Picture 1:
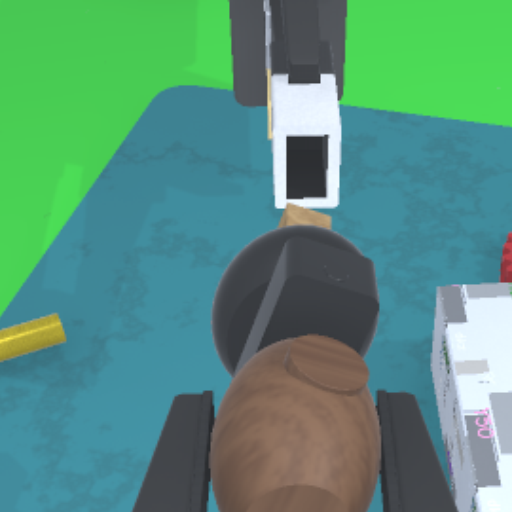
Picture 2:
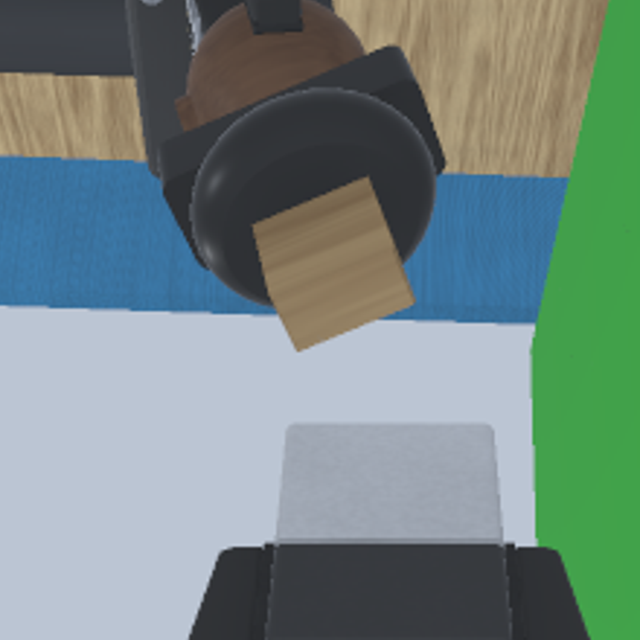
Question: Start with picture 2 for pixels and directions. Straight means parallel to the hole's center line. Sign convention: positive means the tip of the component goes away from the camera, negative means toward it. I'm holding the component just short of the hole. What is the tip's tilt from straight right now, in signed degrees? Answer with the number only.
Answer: 1.9
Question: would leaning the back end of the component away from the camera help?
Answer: yes
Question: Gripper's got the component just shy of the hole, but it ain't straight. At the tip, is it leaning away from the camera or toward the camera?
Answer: Away
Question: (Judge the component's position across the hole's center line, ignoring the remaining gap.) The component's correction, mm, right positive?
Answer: 5 mm
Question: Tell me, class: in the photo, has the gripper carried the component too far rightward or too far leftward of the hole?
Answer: It has carried it too far leftward.
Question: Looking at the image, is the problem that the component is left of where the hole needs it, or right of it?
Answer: It's left of it.
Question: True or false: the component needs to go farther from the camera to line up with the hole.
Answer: True
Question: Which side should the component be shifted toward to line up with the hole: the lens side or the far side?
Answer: the far side
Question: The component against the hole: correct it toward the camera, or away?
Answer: away
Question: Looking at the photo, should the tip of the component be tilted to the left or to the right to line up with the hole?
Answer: To the left.
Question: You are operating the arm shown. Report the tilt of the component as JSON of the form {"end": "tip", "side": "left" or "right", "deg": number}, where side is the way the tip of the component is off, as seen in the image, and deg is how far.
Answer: {"end": "tip", "side": "right", "deg": 10.7}
